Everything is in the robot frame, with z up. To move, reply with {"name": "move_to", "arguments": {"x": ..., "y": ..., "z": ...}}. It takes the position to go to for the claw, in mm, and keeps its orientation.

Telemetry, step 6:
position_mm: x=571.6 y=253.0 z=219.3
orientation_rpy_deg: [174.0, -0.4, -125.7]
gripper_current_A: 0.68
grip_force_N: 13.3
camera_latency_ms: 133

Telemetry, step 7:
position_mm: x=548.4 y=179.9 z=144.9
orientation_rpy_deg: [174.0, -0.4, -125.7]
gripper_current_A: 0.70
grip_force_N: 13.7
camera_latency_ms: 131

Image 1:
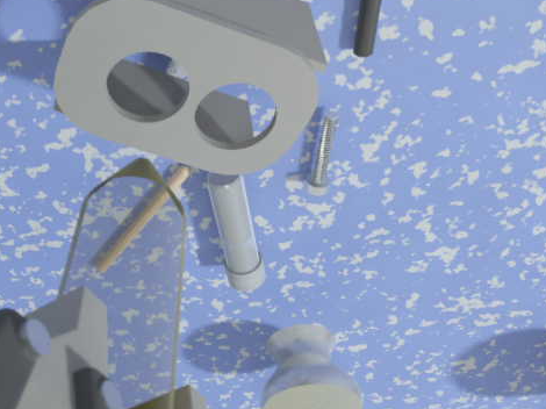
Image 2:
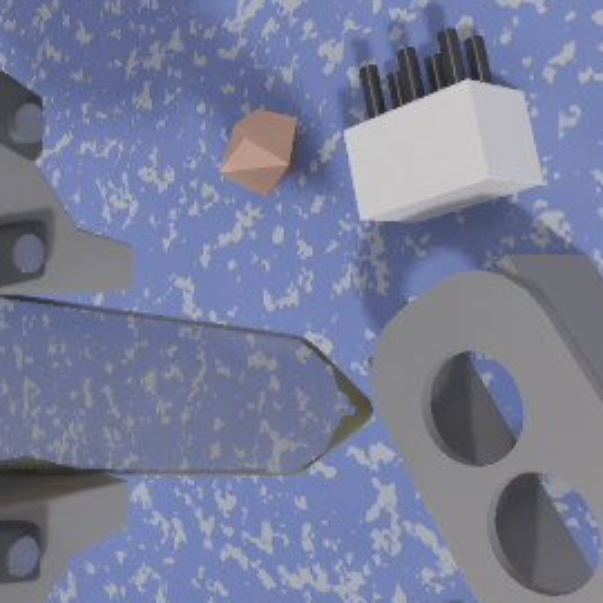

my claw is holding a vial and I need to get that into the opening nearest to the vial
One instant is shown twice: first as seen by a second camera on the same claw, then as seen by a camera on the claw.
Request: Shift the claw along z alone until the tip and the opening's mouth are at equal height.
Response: {"name": "move_to", "arguments": {"x": 548.4, "y": 179.9, "z": 104.5}}
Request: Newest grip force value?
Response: 13.7 N
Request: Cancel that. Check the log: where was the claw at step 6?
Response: x=571.6 y=253.0 z=219.3
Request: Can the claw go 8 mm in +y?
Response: {"name": "move_to", "arguments": {"x": 548.4, "y": 187.9, "z": 144.9}}
